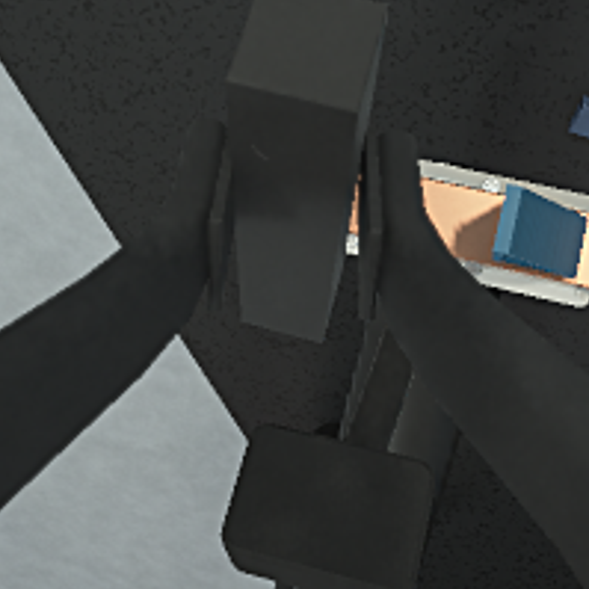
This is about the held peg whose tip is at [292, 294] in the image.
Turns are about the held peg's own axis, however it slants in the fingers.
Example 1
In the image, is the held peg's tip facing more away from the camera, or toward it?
away
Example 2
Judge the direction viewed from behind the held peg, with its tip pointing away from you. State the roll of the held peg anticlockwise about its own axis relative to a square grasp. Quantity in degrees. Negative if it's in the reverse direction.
-12
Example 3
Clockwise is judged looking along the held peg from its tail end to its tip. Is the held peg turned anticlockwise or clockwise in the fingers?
clockwise
